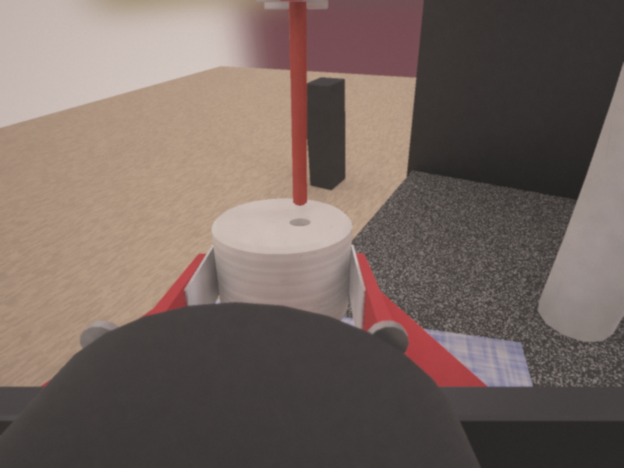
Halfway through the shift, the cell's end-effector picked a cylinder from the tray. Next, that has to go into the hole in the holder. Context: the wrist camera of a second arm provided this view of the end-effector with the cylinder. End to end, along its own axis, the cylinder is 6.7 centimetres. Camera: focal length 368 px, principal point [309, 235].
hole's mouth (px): [299, 222]
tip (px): [300, 204]
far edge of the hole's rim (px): [299, 218]
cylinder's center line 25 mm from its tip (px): [298, 114]
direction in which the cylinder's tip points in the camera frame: [0.00, 0.91, 0.40]
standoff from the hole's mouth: 3 mm
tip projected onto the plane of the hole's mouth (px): [300, 212]
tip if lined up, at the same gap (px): [299, 213]
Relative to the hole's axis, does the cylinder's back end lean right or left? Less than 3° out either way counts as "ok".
ok
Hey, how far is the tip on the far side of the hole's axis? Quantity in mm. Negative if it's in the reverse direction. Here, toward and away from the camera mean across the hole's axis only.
8
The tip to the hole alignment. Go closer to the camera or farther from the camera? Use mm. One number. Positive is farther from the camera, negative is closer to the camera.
-8
